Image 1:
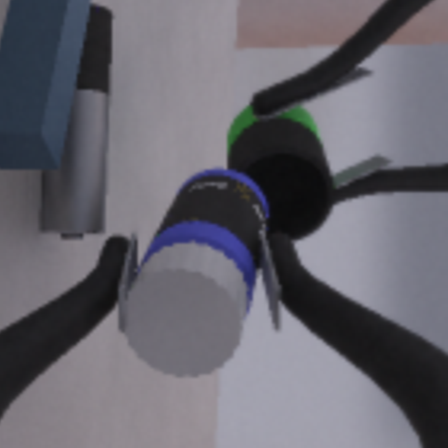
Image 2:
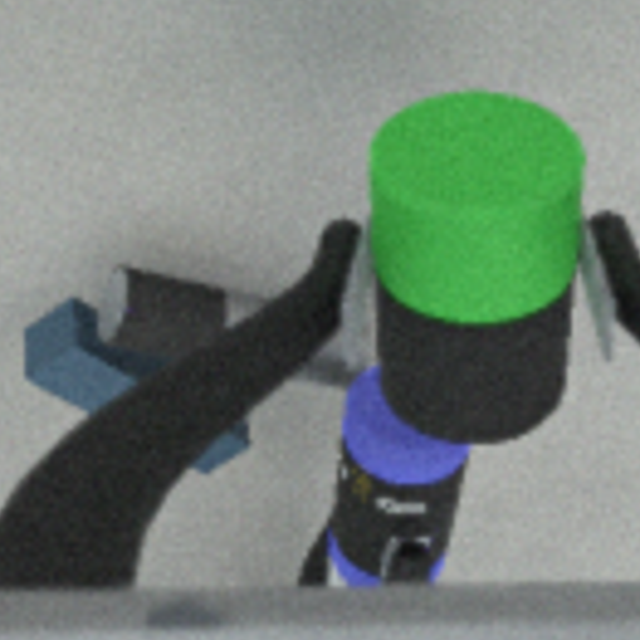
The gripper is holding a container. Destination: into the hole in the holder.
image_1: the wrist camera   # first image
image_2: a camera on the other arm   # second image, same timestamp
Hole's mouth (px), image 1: (281, 196)
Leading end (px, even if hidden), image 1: (221, 211)
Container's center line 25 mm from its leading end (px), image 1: (207, 250)
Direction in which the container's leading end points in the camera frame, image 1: [0.19, -0.36, 0.91]
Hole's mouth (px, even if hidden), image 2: (472, 375)
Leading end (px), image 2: (412, 403)
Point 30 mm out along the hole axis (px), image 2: (469, 503)
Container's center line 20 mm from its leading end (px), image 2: (400, 471)
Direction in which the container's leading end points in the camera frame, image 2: [0.11, -0.71, -0.69]
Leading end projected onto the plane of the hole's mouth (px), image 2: (410, 313)
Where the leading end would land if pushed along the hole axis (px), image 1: (221, 177)
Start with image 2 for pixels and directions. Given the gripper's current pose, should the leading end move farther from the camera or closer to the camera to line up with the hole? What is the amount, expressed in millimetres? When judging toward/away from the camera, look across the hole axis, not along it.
13.7 mm closer
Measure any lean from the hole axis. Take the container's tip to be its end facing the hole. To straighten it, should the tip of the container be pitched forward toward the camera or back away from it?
The tip should be pitched back away from the camera.
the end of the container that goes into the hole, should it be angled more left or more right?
left
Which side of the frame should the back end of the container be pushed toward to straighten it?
Right
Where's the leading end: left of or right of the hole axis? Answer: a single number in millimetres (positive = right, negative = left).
-9.5
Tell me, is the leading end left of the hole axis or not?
Yes
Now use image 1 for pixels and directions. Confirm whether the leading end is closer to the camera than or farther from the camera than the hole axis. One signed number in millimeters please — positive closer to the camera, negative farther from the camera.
6.9
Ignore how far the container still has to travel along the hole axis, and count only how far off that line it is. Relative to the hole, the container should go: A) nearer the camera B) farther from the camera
B
